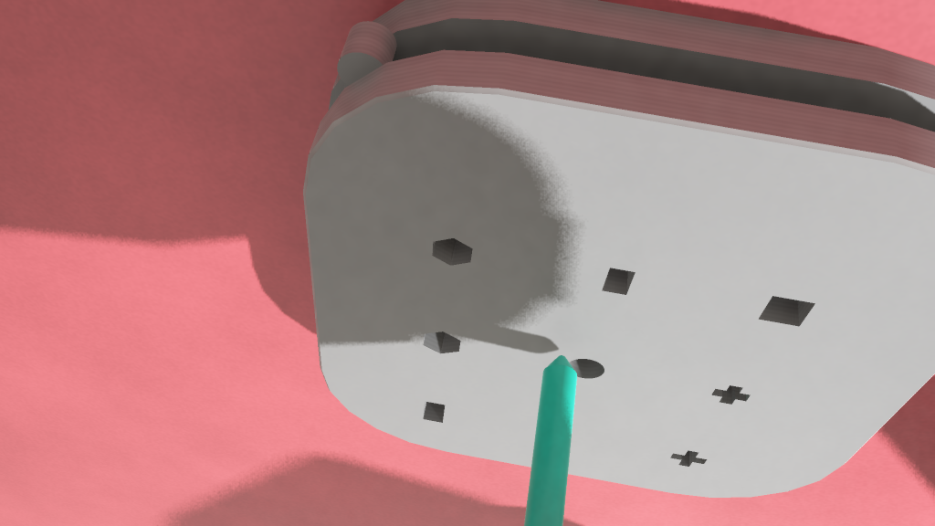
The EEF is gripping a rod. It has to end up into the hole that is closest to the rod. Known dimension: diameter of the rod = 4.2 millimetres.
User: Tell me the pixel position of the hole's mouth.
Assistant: (585, 368)
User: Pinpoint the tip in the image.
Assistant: (561, 357)
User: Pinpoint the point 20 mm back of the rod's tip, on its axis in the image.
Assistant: (545, 506)
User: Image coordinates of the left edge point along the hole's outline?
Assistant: (566, 366)
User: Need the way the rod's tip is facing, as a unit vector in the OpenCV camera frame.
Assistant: [0.16, -0.75, 0.64]
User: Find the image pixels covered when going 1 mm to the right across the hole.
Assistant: 7.9
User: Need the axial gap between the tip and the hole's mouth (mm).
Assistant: 1.1 mm
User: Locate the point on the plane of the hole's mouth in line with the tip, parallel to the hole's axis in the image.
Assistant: (562, 349)
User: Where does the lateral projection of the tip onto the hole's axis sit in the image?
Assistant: (584, 376)
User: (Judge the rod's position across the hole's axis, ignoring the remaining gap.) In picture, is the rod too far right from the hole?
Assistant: No
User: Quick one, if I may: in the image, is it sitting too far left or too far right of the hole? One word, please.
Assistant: left
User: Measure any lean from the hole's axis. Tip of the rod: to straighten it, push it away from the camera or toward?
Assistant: Toward
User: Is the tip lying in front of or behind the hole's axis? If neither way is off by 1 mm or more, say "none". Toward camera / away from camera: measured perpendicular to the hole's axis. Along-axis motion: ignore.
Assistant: In front
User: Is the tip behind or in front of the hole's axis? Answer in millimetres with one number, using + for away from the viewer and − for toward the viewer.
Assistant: -3.9
